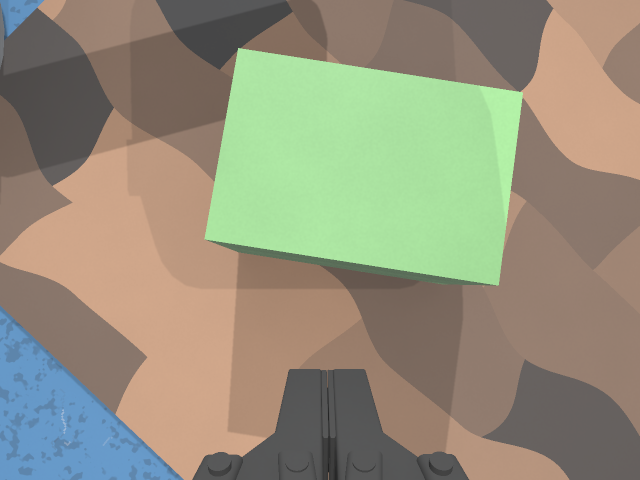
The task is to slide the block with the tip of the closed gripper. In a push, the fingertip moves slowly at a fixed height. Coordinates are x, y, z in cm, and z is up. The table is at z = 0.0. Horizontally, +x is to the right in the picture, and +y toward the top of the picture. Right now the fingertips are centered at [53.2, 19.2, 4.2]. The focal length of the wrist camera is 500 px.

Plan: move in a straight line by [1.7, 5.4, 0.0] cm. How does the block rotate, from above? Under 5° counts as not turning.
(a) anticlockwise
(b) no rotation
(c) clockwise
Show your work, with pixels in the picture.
The push goes from [326, 394] to [388, 190].
In the picture, it goes mostly up.
The center of mass is at [356, 185]. Projected to the push's height, it's at [361, 175].
The push's line passes right of the center of mass.
Pushing up, right of the center of mass, turns it counterclockwise.
Answer: a

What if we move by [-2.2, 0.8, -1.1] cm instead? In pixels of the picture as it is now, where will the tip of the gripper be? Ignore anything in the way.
[246, 357]

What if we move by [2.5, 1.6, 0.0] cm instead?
[420, 332]

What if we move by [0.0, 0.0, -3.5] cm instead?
[324, 370]

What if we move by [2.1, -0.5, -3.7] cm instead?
[386, 384]
